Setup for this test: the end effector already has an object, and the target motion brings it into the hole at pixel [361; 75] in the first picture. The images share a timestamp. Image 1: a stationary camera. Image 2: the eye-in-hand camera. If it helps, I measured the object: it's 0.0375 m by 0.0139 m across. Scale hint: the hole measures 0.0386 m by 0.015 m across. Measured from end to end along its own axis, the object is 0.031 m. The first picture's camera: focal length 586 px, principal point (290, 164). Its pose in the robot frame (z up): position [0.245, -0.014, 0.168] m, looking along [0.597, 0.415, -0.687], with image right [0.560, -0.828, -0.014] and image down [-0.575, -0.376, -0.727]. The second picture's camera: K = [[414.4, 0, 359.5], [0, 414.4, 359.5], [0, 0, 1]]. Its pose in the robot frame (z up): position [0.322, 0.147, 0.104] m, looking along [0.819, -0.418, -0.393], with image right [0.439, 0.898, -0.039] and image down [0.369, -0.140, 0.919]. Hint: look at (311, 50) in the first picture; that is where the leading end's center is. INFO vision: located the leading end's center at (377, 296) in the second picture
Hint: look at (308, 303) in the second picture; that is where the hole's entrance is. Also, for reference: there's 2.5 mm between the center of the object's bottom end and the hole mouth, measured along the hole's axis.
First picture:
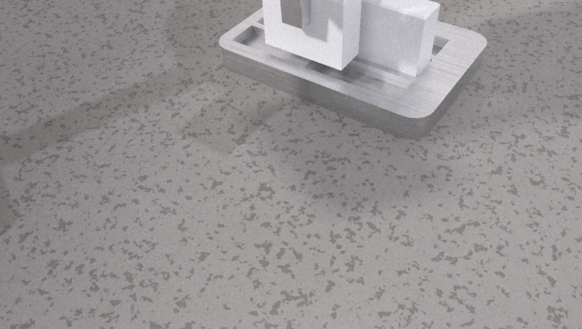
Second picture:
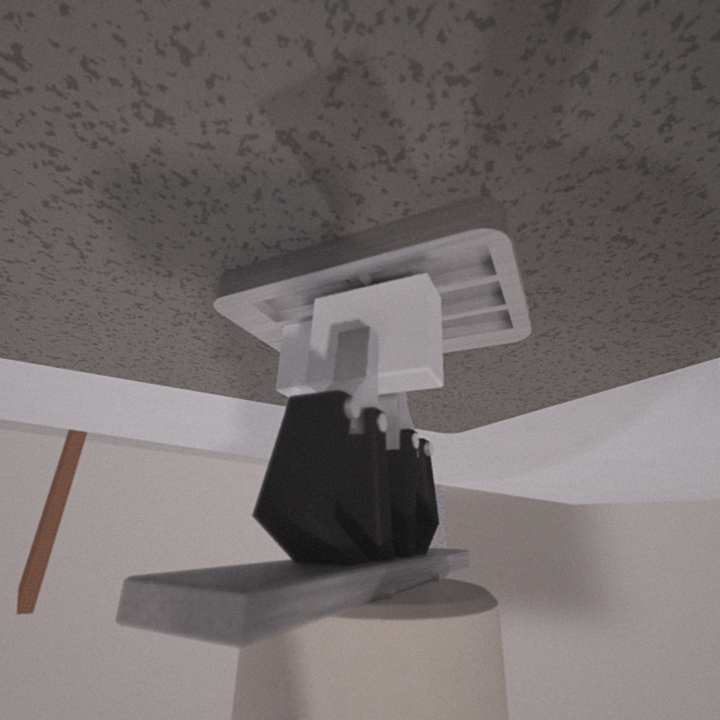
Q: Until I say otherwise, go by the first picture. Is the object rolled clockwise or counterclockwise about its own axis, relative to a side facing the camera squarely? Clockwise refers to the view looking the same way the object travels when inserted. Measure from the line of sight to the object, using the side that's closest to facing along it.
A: Clockwise
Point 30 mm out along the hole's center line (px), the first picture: (367, 7)
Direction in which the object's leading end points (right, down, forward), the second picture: [0.05, -0.91, 0.42]
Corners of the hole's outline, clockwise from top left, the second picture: (250, 303), (348, 279), (368, 302), (276, 322)
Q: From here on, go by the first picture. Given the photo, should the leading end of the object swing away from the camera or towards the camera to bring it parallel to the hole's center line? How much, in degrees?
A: 2° towards
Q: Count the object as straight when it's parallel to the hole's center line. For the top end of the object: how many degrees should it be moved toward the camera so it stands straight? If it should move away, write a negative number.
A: -2°
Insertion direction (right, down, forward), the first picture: [0.01, 0.73, 0.69]
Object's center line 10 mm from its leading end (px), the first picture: (311, 29)
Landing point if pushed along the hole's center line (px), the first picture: (311, 55)
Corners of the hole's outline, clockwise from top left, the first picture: (311, 69), (330, 52), (413, 81), (396, 100)
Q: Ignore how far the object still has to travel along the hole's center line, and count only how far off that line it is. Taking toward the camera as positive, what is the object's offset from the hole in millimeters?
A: -14 mm
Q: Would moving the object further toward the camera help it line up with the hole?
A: Yes
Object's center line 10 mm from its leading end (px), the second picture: (375, 323)
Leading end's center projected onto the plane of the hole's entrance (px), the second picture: (377, 289)
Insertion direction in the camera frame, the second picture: [0.04, -0.92, 0.39]
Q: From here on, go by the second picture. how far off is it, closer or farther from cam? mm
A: closer, 11 mm
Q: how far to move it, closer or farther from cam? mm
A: farther, 11 mm
